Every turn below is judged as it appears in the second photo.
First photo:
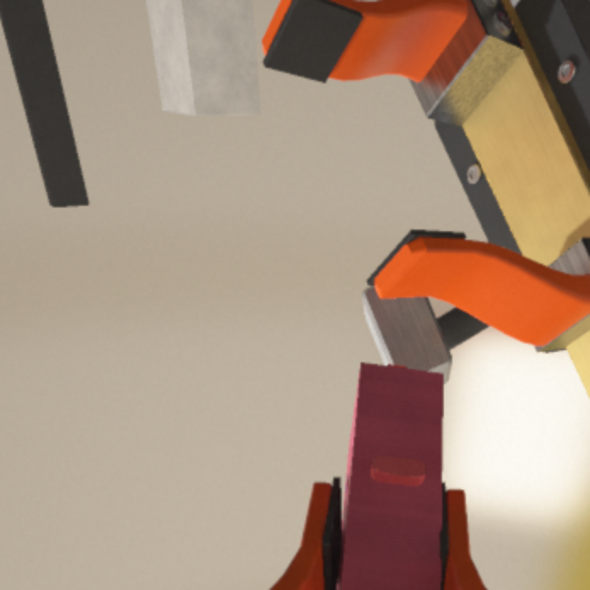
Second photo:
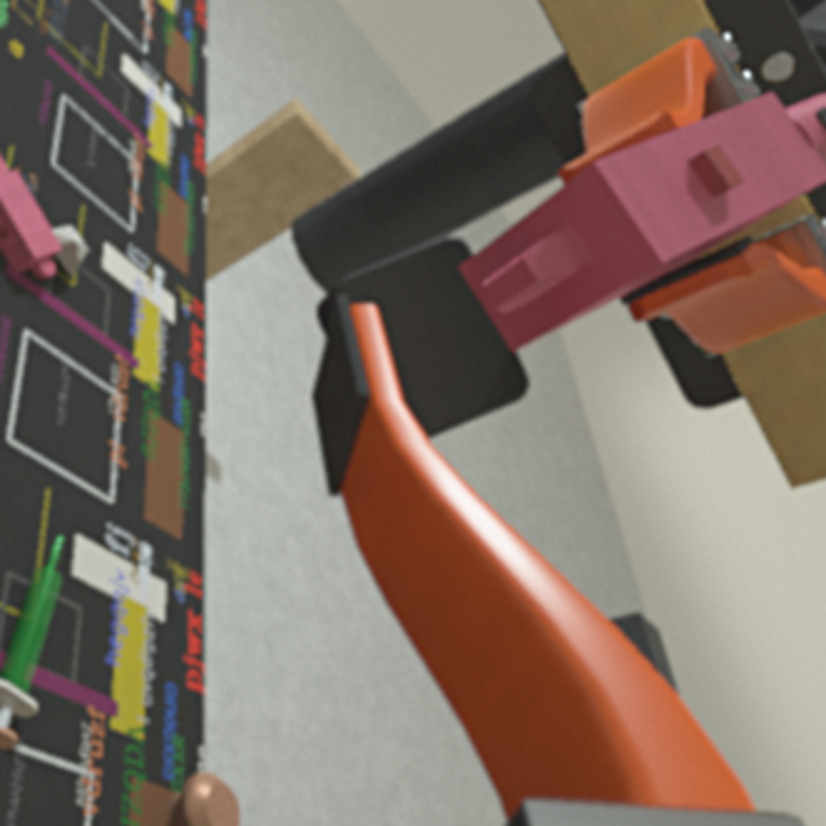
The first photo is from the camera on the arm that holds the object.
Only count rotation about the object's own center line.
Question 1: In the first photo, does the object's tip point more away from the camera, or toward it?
Away
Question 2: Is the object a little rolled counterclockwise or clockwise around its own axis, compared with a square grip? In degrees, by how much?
Counterclockwise, 7°
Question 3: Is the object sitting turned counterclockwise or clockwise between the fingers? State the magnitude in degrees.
Counterclockwise, 7°
